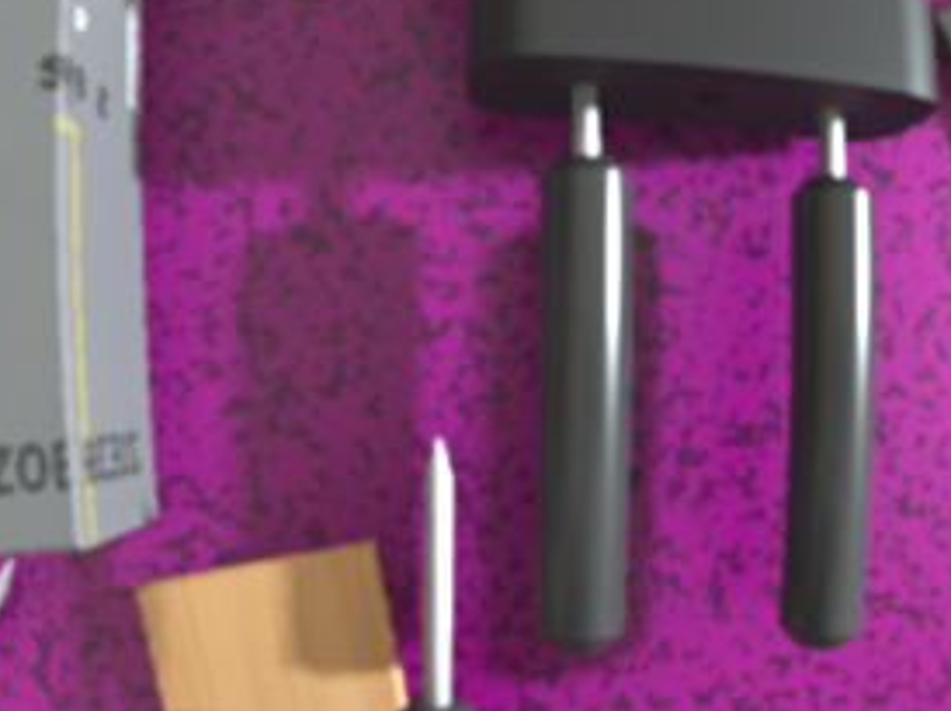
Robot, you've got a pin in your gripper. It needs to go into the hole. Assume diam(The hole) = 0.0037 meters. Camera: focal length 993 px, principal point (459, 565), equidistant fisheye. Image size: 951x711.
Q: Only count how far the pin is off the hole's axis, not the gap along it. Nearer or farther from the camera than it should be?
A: nearer
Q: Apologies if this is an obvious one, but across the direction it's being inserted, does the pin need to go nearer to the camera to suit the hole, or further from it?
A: further
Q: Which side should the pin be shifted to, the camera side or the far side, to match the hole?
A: The far side, 10.6 mm.
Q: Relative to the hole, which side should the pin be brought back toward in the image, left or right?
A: Right
